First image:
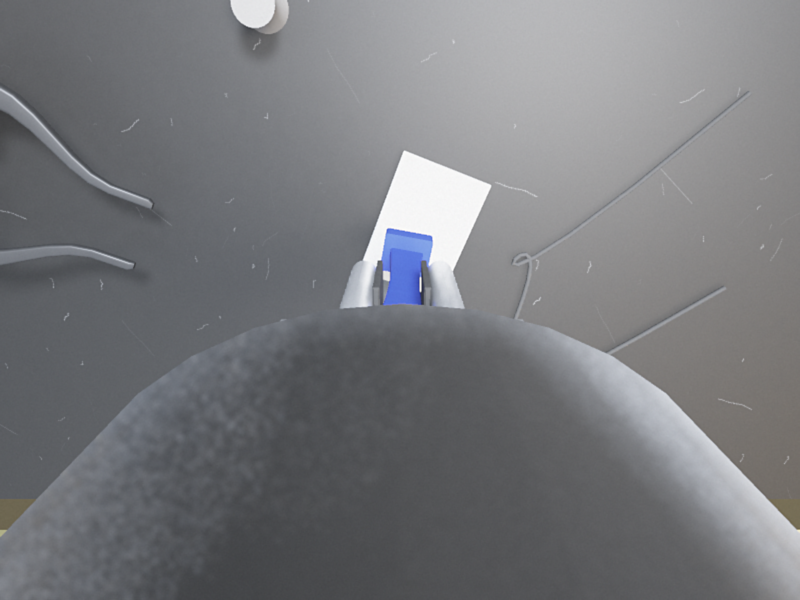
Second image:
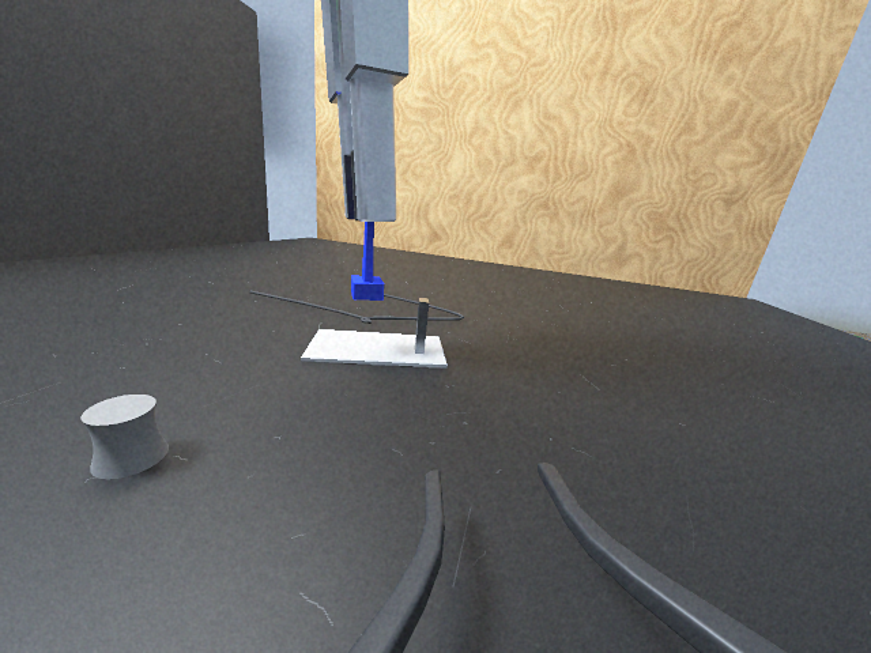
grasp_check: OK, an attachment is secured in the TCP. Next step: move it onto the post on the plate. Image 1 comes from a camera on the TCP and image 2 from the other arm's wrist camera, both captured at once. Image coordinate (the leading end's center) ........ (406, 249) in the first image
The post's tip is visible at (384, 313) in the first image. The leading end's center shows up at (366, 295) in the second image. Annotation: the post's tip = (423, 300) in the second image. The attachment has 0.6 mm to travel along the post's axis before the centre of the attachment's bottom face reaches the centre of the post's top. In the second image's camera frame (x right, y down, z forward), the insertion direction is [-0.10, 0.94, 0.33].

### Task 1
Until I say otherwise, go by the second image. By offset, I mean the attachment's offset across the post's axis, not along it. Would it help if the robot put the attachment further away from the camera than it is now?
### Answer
Yes
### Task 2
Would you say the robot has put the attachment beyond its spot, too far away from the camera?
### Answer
No
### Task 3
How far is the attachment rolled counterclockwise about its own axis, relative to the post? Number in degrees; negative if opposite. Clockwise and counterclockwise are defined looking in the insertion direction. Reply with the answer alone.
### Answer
10.8
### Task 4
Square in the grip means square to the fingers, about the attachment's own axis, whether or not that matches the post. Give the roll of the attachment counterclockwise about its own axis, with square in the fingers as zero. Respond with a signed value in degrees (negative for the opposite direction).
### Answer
-10.1
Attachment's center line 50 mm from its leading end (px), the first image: (403, 298)
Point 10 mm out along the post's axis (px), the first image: (382, 323)
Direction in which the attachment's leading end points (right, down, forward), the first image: [0.03, -0.40, 0.92]
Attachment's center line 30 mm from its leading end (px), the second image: (368, 240)
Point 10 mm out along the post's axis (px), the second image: (425, 282)
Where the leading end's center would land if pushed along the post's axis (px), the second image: (366, 296)
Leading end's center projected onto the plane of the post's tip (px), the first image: (406, 248)
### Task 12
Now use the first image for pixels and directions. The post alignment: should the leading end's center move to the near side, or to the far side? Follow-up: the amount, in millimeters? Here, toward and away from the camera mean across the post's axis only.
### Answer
Far side, 31.3 mm
